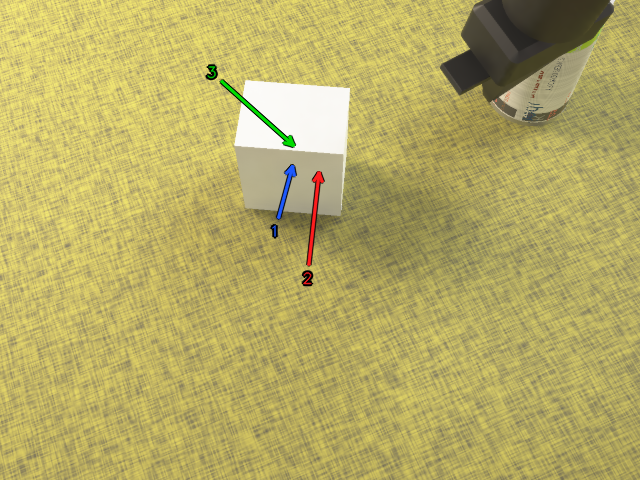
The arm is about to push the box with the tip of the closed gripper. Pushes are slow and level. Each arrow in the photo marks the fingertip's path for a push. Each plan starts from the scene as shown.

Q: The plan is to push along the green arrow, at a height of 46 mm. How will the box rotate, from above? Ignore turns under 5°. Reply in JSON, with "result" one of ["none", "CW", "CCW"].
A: {"result": "CCW"}

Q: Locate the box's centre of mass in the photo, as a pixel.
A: [295, 151]

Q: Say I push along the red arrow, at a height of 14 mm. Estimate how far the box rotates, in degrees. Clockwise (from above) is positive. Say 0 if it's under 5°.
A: -38
